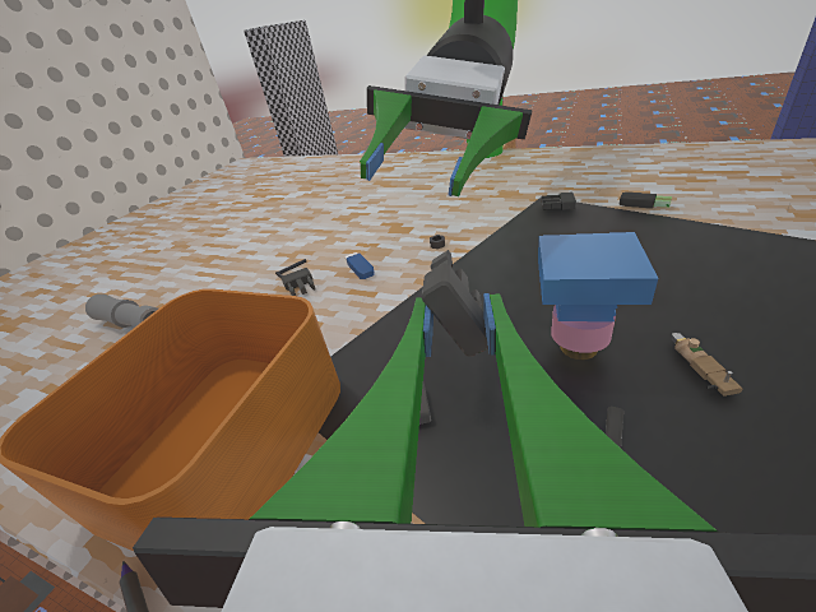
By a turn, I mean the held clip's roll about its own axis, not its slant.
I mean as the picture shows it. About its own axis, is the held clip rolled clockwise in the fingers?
no
